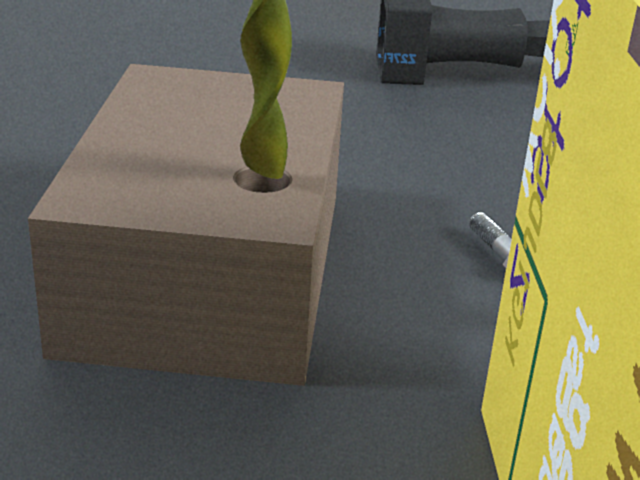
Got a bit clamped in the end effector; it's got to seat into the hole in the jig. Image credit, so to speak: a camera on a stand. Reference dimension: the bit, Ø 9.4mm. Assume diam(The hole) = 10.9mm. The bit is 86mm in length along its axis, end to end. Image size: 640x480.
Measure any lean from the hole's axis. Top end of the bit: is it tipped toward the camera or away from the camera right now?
toward
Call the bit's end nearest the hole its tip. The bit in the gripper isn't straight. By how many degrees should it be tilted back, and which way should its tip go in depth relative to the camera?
9°, tip toward the camera
